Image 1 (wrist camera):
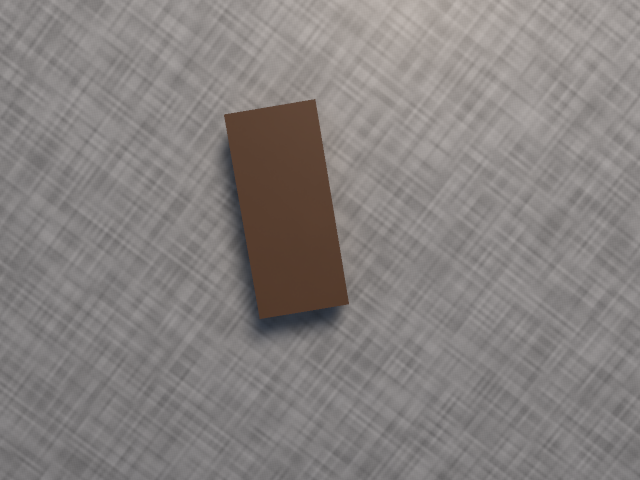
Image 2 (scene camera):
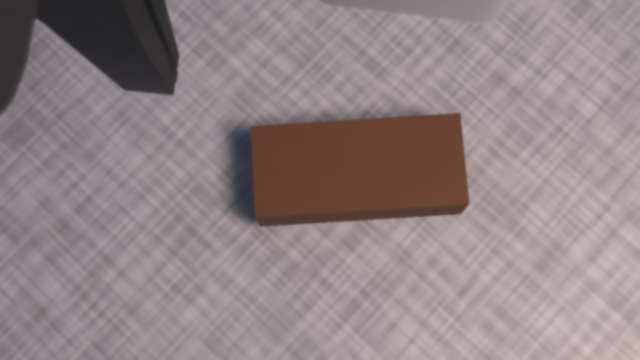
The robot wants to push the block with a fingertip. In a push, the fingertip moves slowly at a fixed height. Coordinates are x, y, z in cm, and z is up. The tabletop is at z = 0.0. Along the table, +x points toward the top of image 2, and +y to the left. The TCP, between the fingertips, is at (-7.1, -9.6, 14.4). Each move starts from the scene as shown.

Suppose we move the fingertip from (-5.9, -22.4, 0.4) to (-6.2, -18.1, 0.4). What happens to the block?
It slides along with almost no turn.

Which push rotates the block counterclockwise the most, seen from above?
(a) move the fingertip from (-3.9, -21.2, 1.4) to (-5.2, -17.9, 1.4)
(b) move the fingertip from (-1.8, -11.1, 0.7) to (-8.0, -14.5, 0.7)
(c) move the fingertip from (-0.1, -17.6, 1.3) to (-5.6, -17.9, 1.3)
(b)

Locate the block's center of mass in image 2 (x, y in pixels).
(358, 171)

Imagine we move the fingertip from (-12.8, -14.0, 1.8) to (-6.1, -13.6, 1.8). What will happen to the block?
It slides, and turns clockwise by about 30° (seen from above).

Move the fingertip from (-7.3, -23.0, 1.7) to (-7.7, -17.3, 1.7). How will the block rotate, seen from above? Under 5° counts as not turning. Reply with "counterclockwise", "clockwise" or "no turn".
clockwise

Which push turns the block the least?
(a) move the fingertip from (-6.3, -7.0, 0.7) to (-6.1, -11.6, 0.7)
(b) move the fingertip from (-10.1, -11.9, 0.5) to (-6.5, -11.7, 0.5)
(a)
